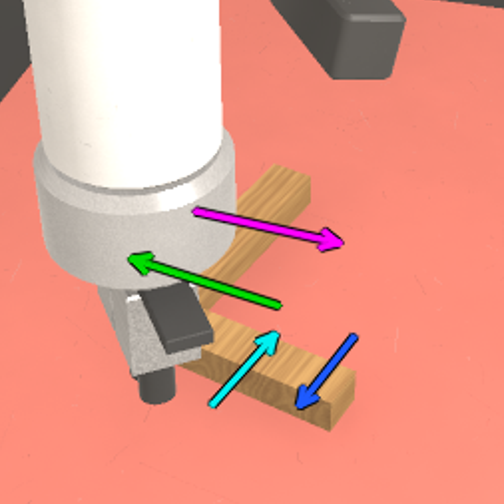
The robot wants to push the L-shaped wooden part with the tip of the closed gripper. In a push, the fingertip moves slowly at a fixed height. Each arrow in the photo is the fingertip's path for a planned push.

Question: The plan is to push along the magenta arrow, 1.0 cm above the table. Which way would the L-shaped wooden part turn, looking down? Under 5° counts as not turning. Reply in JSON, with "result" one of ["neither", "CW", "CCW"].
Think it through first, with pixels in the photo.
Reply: The push goes from [196, 211] to [338, 242].
In the photo, it goes mostly right.
The center of mass is at [235, 294].
The push's line passes above the center of mass.
Pushing right, above the center of mass, turns it clockwise.
Answer: {"result": "CW"}
